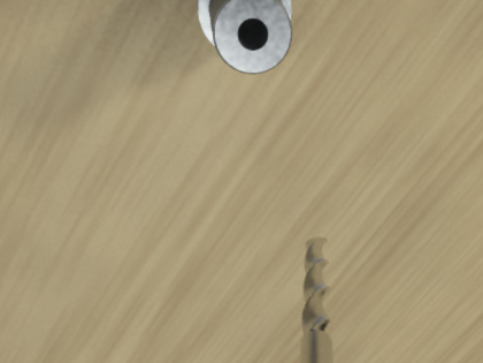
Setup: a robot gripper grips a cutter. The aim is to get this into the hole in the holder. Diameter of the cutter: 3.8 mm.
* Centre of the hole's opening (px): (253, 34)
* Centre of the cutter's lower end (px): (316, 242)
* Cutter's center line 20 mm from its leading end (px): (316, 294)
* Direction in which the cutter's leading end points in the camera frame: [0.00, -0.43, 0.90]
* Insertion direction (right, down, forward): [-0.17, -0.60, 0.79]
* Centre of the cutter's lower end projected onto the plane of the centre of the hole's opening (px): (292, 165)

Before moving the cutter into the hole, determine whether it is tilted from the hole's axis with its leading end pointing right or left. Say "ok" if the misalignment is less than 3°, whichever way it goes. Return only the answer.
Right

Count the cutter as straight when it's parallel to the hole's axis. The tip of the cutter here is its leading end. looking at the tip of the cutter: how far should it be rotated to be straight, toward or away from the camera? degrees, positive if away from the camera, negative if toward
-14°

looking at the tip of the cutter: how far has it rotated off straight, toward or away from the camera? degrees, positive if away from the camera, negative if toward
+14°

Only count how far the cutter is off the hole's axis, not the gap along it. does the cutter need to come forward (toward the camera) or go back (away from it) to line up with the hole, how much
forward, 25.6 mm
